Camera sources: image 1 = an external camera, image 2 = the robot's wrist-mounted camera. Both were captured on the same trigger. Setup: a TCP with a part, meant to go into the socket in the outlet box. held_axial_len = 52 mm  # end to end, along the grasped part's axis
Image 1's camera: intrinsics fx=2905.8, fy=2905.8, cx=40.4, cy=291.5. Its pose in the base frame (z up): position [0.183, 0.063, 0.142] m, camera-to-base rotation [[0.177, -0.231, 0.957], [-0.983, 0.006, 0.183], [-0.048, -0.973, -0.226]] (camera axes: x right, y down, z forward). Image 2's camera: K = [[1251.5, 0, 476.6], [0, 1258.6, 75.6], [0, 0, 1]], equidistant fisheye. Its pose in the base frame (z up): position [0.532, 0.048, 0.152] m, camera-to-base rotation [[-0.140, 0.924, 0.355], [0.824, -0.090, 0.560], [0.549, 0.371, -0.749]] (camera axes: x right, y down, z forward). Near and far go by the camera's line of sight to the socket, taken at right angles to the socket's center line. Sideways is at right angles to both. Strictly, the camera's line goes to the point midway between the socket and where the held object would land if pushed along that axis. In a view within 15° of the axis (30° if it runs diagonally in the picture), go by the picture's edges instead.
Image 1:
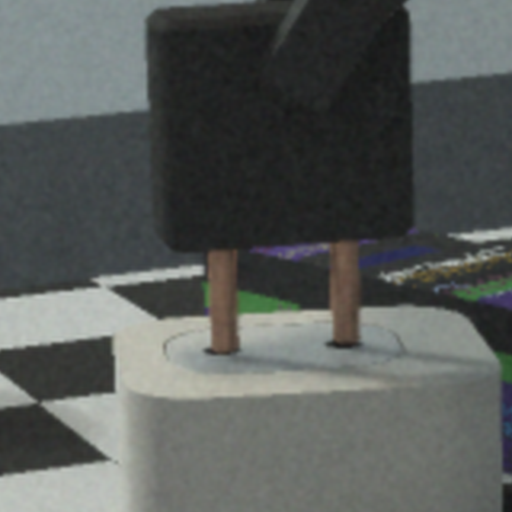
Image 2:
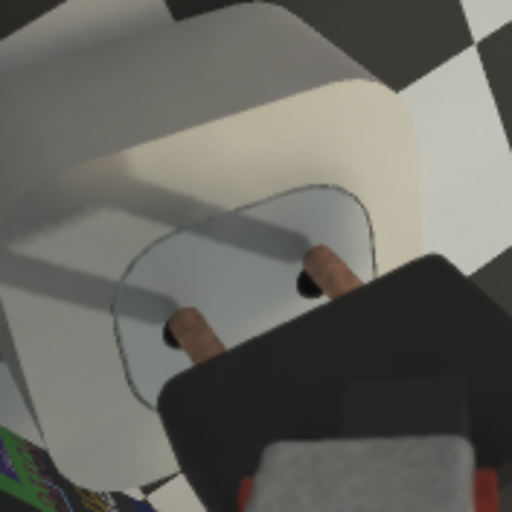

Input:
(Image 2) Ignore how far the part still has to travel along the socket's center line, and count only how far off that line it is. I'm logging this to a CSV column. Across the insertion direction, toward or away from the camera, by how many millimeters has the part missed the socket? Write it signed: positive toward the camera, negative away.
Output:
3.0
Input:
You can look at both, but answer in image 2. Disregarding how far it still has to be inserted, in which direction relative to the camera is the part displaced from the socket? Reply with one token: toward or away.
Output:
toward
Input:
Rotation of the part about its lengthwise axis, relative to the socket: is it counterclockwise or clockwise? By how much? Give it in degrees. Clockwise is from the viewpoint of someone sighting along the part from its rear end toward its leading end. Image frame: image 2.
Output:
counterclockwise, 5°
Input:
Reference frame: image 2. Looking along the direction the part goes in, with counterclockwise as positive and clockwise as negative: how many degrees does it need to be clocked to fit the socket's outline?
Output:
-5°
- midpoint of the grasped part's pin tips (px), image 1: (286, 345)
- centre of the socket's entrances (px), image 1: (283, 347)
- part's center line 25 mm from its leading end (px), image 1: (281, 186)
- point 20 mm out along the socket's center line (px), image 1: (279, 220)
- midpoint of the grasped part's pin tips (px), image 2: (250, 288)
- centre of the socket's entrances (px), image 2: (251, 304)
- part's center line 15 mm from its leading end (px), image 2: (303, 352)
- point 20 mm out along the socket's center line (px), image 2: (323, 391)
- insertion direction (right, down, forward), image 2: [-0.55, -0.37, 0.75]
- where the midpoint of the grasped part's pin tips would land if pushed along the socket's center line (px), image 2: (247, 284)
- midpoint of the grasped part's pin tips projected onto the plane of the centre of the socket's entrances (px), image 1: (286, 352)
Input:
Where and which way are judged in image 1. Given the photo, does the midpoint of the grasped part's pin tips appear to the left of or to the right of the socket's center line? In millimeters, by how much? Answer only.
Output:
right, 0.5 mm
